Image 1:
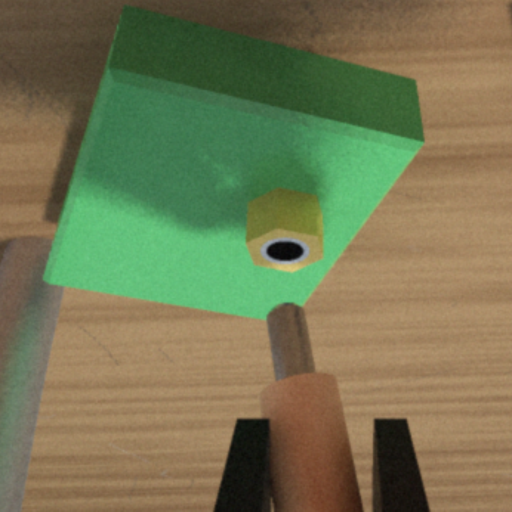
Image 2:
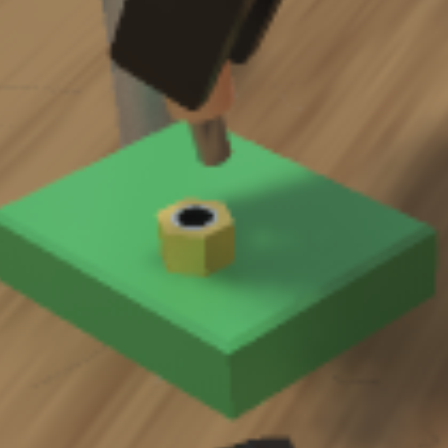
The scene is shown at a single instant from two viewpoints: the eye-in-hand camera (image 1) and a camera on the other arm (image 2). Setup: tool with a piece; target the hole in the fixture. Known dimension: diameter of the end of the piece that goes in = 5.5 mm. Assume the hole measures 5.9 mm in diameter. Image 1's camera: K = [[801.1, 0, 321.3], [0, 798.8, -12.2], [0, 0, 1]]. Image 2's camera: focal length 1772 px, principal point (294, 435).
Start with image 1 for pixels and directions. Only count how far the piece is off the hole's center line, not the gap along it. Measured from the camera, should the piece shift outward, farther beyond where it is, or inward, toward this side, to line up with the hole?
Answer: Outward
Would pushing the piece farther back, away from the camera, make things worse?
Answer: No
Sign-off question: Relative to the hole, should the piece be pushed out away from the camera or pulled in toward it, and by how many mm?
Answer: Out away from the camera, 4.5 mm
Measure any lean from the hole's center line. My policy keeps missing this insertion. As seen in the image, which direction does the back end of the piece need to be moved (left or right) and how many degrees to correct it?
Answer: Left, 11 degrees
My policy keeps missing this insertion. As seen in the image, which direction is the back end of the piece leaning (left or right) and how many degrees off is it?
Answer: Right, 11 degrees
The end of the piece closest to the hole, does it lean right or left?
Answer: It leans left.
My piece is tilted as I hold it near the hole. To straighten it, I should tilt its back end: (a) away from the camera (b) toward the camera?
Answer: b
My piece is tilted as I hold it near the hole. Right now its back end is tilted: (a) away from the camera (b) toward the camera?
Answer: a
